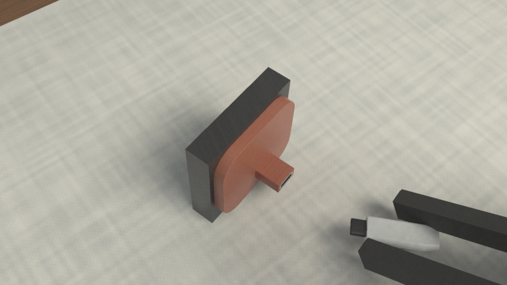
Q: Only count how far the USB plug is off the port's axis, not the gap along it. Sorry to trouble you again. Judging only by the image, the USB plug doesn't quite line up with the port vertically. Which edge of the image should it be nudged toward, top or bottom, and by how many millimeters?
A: Top, 1.2 mm

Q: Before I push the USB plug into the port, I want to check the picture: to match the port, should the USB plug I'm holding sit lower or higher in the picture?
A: higher

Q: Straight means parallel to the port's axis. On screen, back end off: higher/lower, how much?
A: Higher, 25°

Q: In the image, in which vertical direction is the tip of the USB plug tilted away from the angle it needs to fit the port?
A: Down

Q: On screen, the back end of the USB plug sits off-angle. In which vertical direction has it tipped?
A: Up

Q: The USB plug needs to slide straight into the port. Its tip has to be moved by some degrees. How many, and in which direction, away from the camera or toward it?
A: 16 degrees, away from the camera.
